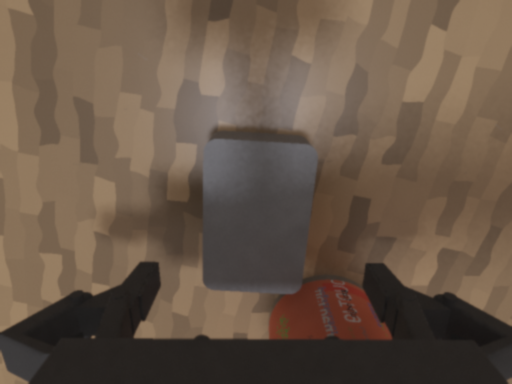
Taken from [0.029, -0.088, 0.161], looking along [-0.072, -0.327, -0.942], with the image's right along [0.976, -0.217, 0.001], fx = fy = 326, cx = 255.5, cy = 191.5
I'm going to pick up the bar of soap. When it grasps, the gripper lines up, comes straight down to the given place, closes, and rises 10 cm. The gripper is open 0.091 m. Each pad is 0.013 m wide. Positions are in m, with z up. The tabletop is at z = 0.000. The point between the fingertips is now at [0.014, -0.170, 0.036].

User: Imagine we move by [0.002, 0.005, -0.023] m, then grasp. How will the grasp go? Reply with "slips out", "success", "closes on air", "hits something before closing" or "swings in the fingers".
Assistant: success
